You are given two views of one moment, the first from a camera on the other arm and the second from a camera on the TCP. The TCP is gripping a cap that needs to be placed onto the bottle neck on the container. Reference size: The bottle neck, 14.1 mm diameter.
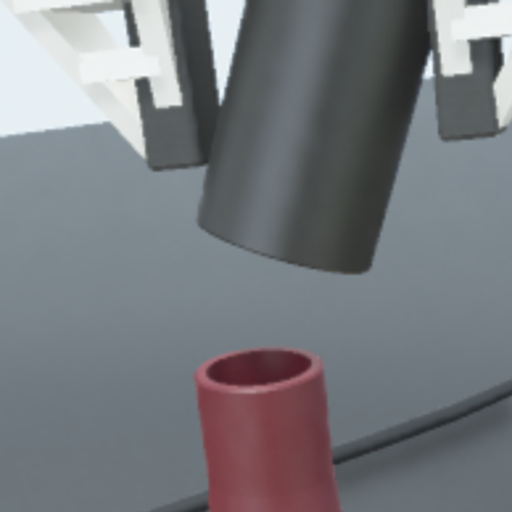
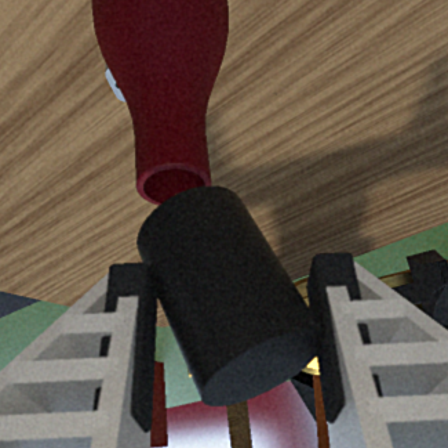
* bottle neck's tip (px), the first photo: (258, 367)
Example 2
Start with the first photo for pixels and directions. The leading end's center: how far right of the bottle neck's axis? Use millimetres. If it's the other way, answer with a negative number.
4
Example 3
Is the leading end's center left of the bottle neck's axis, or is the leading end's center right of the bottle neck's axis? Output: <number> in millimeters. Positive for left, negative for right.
-4
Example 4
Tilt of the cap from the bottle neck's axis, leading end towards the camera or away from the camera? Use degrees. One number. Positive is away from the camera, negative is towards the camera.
-4
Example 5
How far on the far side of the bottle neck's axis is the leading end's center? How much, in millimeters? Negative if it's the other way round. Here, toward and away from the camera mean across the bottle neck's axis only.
4
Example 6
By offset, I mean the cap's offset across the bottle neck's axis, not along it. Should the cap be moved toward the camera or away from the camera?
toward the camera
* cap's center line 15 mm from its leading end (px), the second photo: (228, 299)
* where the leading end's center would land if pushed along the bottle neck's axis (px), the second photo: (186, 170)
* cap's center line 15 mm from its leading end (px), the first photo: (319, 101)
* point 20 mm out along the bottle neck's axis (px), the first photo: (237, 178)
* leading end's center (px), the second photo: (191, 228)
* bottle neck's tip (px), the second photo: (174, 187)
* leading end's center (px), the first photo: (283, 245)
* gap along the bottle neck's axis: 12 mm
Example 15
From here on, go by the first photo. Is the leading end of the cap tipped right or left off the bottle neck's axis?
left
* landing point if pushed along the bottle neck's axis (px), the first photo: (294, 352)
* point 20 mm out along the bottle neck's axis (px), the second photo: (181, 286)
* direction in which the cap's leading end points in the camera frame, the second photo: [-0.41, -0.75, 0.52]
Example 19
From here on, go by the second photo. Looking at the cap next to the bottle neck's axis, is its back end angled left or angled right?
right
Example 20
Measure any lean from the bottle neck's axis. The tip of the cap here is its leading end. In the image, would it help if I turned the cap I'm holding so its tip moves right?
Yes
